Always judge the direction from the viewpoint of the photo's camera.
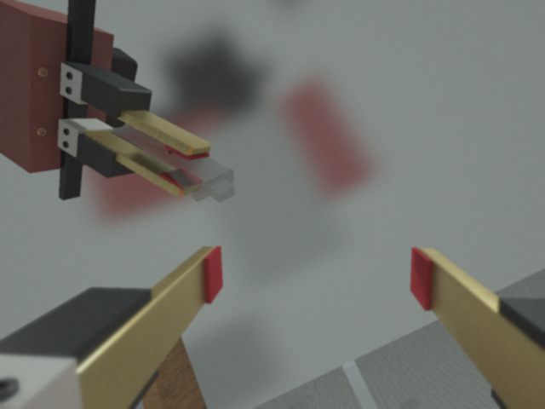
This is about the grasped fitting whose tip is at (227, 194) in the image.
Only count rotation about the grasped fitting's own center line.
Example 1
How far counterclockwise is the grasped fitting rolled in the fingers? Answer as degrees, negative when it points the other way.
22
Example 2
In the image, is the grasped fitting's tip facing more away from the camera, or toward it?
toward
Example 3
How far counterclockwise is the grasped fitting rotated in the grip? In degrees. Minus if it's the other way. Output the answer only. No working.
22
